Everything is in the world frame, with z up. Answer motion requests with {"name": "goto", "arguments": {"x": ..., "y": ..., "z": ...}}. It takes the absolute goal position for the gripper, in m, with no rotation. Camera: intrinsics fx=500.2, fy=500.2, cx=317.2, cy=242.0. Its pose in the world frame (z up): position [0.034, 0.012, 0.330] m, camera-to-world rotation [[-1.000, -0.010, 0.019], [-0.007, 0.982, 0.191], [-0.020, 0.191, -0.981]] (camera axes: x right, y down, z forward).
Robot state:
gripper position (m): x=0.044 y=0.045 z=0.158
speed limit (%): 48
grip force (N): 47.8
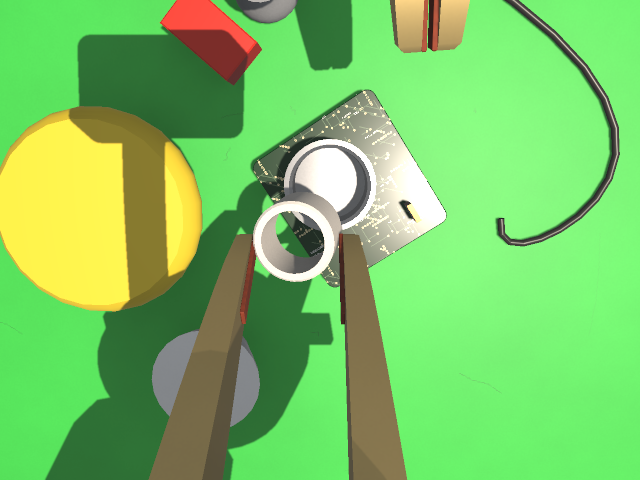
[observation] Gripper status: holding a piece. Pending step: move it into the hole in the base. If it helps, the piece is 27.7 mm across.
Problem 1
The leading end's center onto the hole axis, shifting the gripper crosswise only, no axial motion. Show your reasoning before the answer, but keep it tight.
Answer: Now at x=0.044 y=0.045 z=0.158
Move by x=-0.009 y=-0.015 z=0.000
x: 0.044 - 0.009 = 0.035
y: 0.045 - 0.015 = 0.030
z: 0.158 + 0.000 = 0.158
Answer: {"name": "goto", "arguments": {"x": 0.035, "y": 0.030, "z": 0.158}}
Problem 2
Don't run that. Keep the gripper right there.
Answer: {"name": "goto", "arguments": {"x": 0.044, "y": 0.045, "z": 0.158}}
